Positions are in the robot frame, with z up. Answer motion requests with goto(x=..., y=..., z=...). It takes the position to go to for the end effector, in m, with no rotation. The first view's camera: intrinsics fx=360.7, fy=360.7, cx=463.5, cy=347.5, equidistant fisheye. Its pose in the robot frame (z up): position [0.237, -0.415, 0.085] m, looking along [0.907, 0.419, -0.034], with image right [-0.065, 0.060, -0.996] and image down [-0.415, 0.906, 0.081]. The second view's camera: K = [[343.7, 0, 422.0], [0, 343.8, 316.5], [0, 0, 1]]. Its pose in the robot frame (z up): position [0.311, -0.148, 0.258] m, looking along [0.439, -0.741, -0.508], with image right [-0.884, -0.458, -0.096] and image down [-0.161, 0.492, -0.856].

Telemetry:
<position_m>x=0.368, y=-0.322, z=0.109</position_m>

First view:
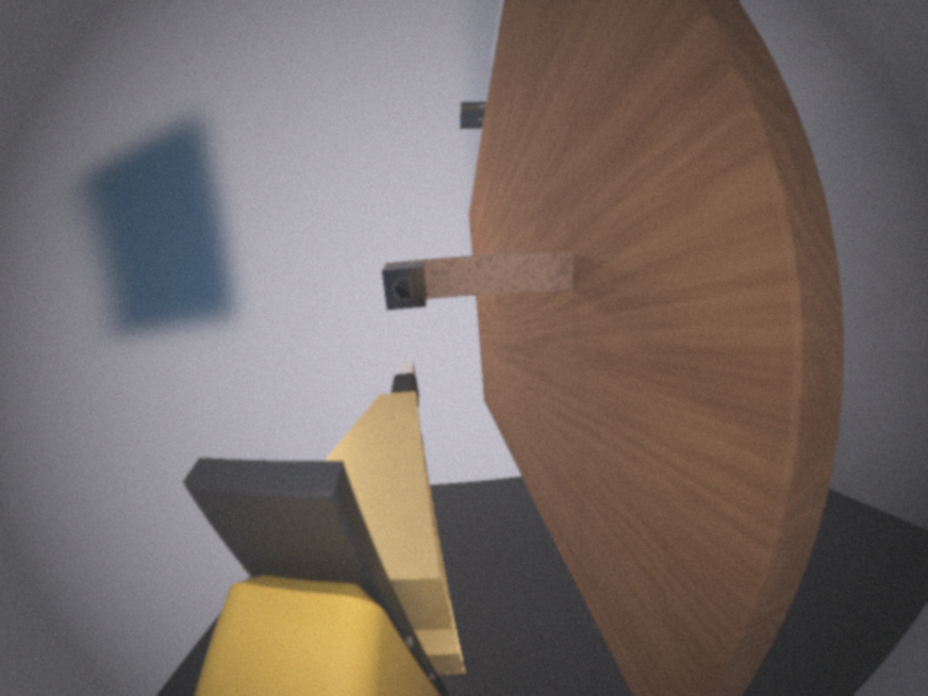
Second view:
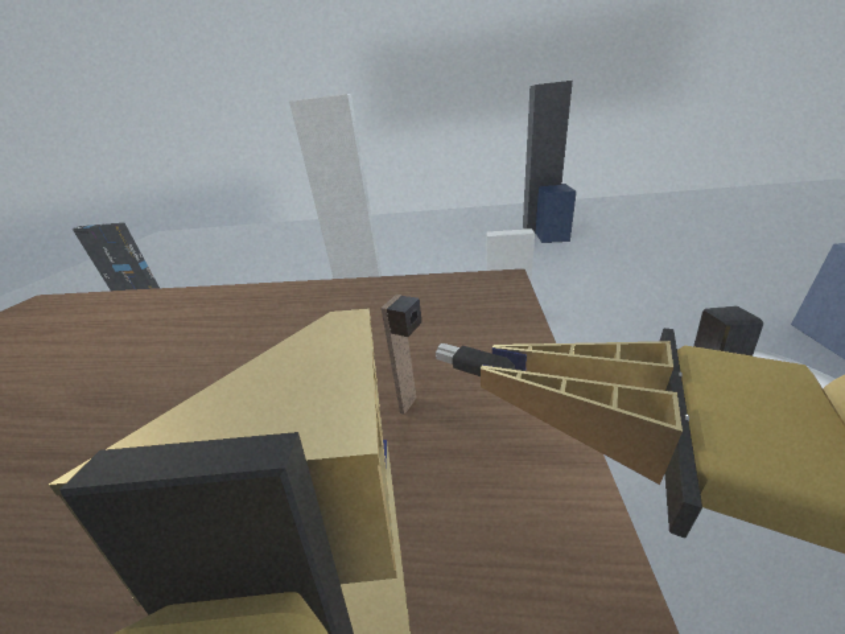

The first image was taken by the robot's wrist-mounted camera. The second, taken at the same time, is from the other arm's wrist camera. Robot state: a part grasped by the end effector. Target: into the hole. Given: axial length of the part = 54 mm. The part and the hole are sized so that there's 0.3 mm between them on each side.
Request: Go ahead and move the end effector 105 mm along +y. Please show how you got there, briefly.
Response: Now at x=0.368, y=-0.322, z=0.109
Move by x=0.000, y=0.105, z=0.000
x: 0.368 + 0.000 = 0.368
y: -0.322 + 0.105 = -0.217
z: 0.109 + 0.000 = 0.109
Answer: goto(x=0.368, y=-0.217, z=0.109)
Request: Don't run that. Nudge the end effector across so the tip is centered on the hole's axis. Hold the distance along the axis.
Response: goto(x=0.368, y=-0.355, z=0.111)
